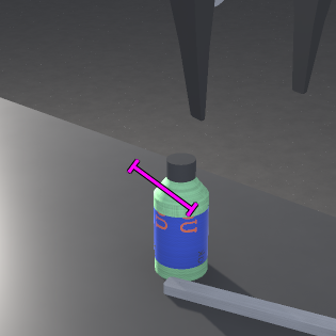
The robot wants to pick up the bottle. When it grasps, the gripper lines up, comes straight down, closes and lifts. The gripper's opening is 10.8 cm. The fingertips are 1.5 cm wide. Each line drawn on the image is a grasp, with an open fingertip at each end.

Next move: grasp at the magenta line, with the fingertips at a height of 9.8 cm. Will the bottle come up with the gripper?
No.
